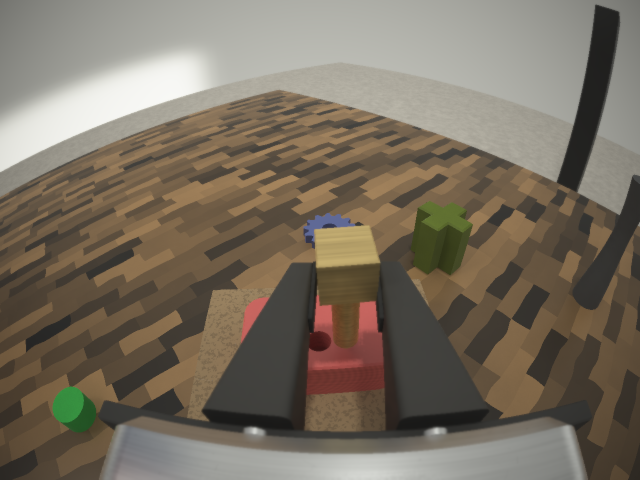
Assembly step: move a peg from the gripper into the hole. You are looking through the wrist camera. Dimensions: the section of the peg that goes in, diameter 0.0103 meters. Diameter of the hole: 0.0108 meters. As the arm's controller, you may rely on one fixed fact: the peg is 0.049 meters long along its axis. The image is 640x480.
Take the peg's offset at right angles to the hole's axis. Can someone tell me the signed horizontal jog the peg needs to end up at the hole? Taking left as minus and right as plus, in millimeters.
-11.3 mm
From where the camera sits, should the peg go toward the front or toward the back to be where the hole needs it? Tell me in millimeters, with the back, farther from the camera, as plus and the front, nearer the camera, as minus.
+3.8 mm
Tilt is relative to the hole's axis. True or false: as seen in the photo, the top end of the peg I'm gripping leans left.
True
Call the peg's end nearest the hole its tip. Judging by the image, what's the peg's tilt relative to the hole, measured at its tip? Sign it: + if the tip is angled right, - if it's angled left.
2°
